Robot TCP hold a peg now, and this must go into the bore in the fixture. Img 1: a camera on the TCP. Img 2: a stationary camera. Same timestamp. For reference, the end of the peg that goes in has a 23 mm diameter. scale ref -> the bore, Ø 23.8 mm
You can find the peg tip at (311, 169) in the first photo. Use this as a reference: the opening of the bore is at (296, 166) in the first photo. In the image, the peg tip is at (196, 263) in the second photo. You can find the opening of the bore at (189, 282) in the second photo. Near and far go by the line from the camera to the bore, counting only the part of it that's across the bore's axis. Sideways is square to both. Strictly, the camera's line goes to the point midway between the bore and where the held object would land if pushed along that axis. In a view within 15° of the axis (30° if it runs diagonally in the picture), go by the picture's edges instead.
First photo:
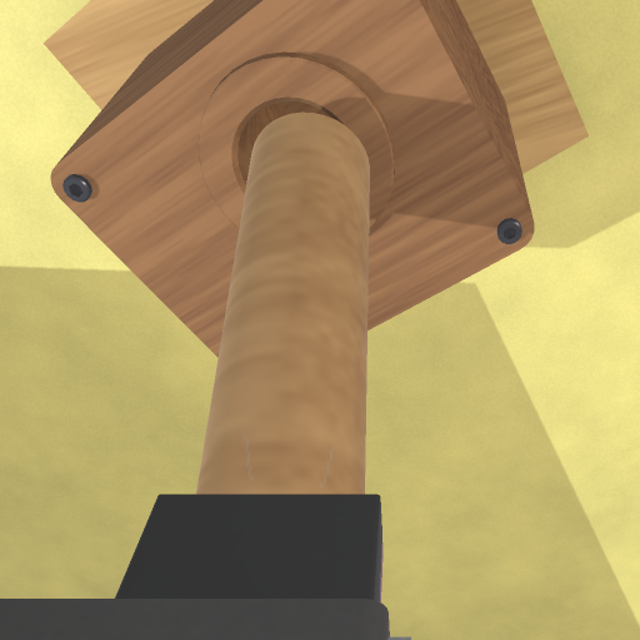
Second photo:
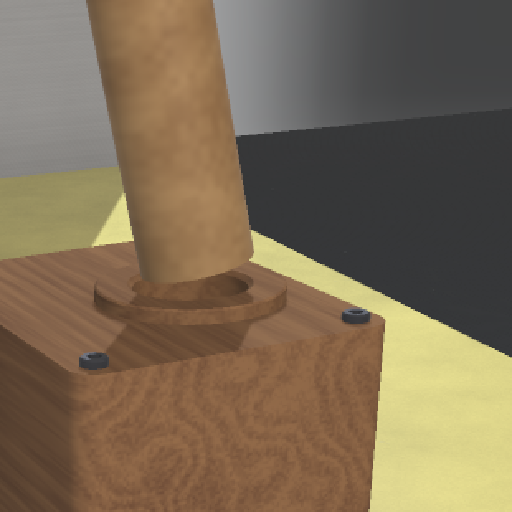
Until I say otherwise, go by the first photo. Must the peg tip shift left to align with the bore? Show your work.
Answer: Leading end at (311, 169), bore at (296, 166)
Gap along the axis ≈ 4.9 mm
Pushed straight in, it lands at (313, 158)
Its miss has a component of 14.6 px right
Scale that way ≈ 5.17 px/mm
Offset = 14.6 / 5.17 = 2.8 mm
Final answer: yes
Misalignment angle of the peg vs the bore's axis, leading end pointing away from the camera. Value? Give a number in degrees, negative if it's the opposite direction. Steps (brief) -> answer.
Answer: Leading end at (311, 169)
50 mm back along its center line: (294, 362)
If it were straight, that would be at (276, 312)
The difference has a component of 46.4 px away from the camera
At about 5.34 px/mm, that's 46.4 / 5.34 = 8.7 mm
Its back end leans asin(8.7 / 50) = 10° that way, so its leading end points toward the camera
Final answer: -10
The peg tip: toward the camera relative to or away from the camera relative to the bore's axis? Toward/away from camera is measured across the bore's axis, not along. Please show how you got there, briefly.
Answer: The first photo: leading end at (311, 169), bore at (296, 166)
The second photo: leading end at (196, 263), bore at (189, 282)
Let g be the gap along the axis, d the offset away from the first photo's camera, and s the offset to the right in the first photo
s ≈ 2.8 mm
In the first photo it looks -0.4 mm out along the axis: 0.41 g + 0.91 d - 0.02 s = -0.4
In the second photo it looks 3.8 mm out along the axis: 0.96 g + 0.1 d - 0.24 s = 3.8
Solving: g = 4.9 mm, d = -2.6 mm
Final answer: toward
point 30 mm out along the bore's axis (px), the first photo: (276, 239)
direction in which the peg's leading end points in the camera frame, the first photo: [-0.03, -0.84, 0.54]
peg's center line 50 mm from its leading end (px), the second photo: (149, 4)
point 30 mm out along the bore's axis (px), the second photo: (193, 131)
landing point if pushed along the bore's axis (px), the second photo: (196, 287)
